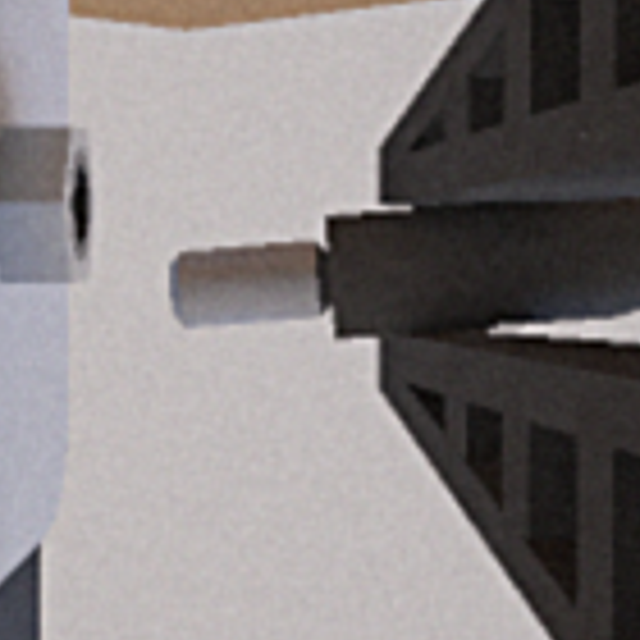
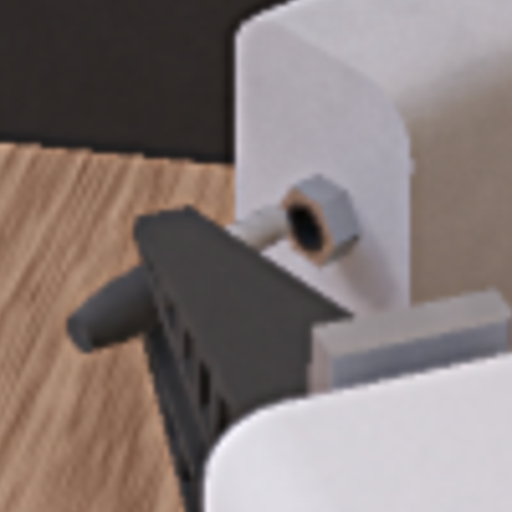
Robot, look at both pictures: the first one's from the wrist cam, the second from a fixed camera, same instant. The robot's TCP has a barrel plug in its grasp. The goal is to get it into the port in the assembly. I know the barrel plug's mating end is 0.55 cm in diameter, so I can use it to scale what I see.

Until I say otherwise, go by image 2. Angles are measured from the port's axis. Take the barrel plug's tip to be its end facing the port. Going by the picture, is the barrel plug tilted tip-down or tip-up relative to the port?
tip-up

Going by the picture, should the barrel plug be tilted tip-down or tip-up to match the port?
tip-down

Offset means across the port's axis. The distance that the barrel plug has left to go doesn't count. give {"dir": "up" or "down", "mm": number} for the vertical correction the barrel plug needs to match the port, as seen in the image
{"dir": "down", "mm": 2.6}

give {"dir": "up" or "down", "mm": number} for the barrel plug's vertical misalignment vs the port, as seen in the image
{"dir": "up", "mm": 2.6}

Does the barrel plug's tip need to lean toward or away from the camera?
It needs to lean away from the camera.

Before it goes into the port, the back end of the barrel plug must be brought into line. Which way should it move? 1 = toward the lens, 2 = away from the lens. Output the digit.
1

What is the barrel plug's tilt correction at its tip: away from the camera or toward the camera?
The tip needs 3° away from the camera.

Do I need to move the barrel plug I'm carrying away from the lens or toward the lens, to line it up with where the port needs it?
I need to move it away from the lens.
